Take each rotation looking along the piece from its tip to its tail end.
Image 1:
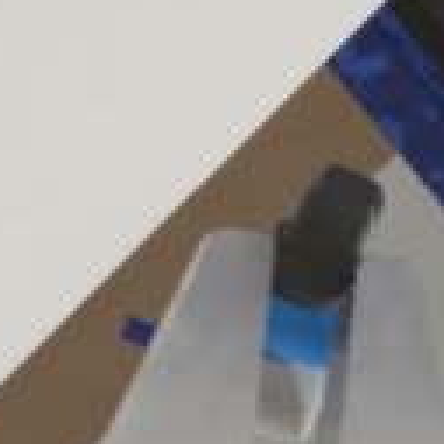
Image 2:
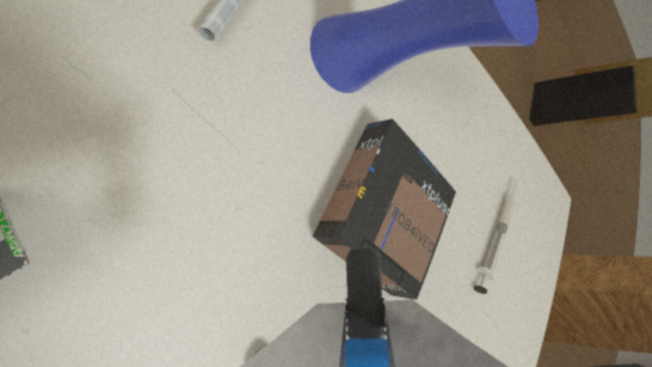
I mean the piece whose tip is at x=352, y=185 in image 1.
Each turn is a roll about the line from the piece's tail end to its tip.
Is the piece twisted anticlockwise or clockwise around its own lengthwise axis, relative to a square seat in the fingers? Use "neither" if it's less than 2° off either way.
clockwise
